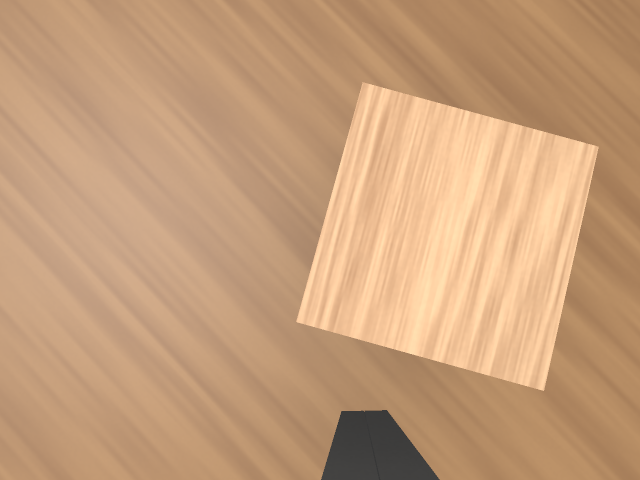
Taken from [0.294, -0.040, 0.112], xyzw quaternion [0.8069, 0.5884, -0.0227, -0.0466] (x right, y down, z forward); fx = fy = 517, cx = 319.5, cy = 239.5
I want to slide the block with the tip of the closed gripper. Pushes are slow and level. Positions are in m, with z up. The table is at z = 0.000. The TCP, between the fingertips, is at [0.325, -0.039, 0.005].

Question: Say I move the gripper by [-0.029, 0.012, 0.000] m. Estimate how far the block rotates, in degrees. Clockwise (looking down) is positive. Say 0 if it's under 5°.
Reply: 12

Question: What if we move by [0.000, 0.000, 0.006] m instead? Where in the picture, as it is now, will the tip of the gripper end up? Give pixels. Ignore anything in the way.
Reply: [366, 448]
